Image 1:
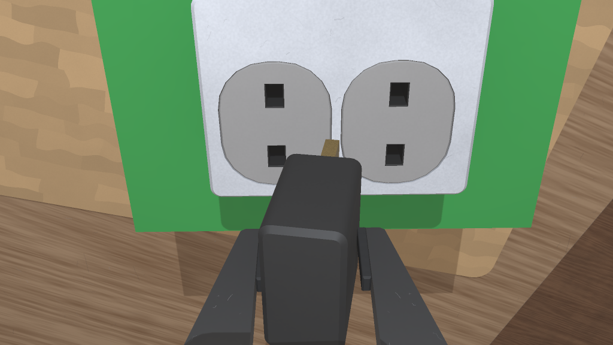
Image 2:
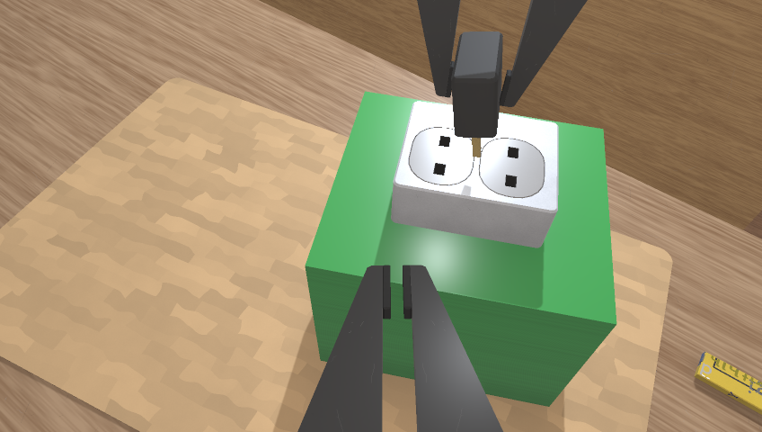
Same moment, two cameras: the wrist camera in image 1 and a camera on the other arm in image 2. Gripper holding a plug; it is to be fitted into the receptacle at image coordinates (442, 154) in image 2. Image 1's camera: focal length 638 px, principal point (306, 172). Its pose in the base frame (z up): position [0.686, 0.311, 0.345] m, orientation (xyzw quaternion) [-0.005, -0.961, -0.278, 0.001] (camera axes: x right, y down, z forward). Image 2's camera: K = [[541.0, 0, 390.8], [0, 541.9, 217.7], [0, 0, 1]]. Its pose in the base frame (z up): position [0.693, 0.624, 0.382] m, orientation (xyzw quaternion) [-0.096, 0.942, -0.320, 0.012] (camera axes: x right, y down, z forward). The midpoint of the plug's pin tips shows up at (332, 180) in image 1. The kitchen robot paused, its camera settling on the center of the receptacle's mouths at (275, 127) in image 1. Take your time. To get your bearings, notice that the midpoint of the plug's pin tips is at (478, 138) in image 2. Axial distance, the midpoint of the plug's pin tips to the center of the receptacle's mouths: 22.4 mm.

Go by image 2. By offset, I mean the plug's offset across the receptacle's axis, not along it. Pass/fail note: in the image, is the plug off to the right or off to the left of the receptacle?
Off to the right
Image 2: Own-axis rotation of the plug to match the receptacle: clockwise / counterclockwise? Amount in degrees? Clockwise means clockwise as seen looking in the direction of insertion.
0°
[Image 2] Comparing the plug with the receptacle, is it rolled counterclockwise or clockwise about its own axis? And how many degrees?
0°
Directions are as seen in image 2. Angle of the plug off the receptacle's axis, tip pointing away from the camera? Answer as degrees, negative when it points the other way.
0
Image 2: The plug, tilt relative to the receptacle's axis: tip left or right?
Right
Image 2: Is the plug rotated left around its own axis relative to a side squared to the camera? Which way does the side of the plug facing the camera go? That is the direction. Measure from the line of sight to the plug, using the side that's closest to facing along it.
Yes
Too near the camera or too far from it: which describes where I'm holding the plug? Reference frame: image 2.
Too near the camera.
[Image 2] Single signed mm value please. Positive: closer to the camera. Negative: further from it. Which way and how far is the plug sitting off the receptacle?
6
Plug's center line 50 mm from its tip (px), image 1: (302, 294)
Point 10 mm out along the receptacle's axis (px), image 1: (274, 142)
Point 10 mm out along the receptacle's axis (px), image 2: (444, 142)
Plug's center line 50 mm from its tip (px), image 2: (477, 55)
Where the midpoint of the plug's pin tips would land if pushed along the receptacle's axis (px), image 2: (472, 168)
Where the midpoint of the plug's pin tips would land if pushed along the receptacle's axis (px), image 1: (329, 143)
